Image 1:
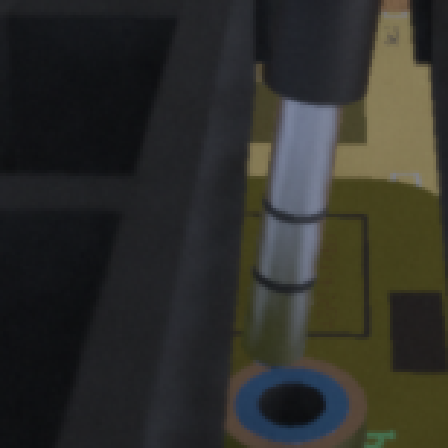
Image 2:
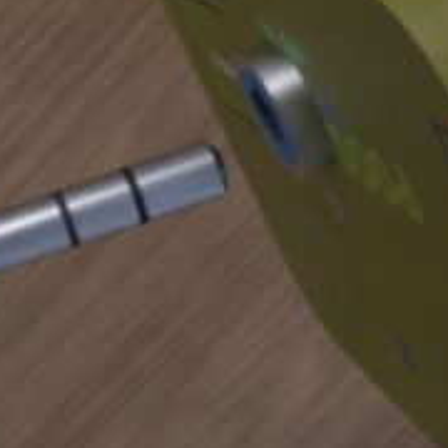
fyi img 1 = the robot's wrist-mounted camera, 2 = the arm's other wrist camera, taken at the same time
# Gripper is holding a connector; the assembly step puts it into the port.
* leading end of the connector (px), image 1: x=271, y=354
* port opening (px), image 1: x=291, y=404
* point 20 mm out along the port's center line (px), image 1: x=292, y=226
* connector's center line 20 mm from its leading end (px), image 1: x=299, y=173
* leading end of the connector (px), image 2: x=220, y=165
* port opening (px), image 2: x=268, y=116
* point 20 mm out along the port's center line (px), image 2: x=94, y=202
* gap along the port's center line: 6.7 mm
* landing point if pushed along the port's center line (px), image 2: x=280, y=136
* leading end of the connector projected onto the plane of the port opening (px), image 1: x=271, y=413
